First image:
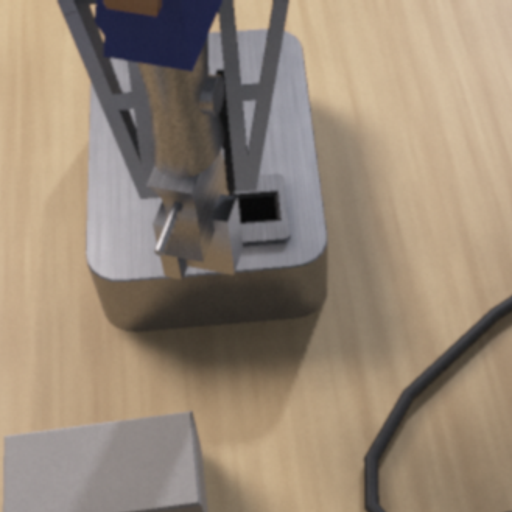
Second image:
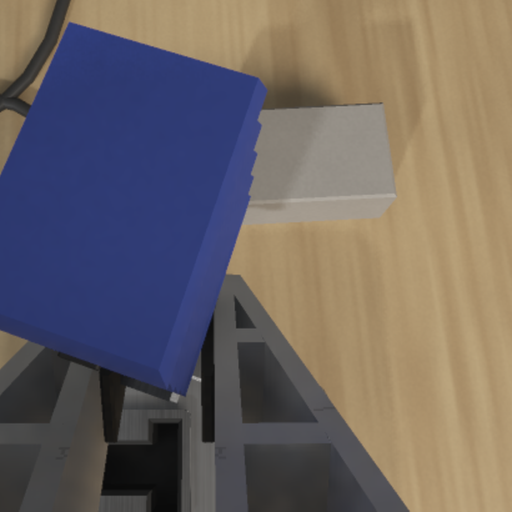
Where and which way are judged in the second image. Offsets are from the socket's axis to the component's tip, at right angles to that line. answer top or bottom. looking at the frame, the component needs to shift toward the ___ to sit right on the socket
bottom
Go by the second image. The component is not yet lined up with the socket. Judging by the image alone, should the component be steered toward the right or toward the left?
Toward the left
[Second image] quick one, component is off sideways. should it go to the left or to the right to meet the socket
to the left
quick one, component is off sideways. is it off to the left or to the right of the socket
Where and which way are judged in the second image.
to the right
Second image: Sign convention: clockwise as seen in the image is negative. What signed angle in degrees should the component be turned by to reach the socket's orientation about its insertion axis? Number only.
19
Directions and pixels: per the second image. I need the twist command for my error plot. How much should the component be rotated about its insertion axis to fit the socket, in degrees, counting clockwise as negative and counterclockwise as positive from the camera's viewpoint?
19°
